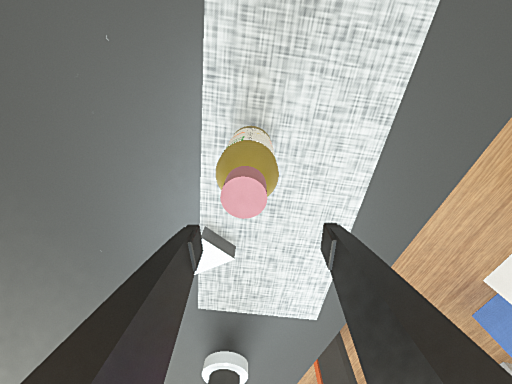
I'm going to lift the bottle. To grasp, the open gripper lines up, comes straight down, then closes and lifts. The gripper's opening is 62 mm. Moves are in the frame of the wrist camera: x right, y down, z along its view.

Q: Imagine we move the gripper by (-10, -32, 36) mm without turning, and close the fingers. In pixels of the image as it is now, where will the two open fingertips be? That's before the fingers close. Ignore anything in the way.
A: (201, 180) and (291, 178)

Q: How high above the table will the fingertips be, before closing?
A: 107 mm

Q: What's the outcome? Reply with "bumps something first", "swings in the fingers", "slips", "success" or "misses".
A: success
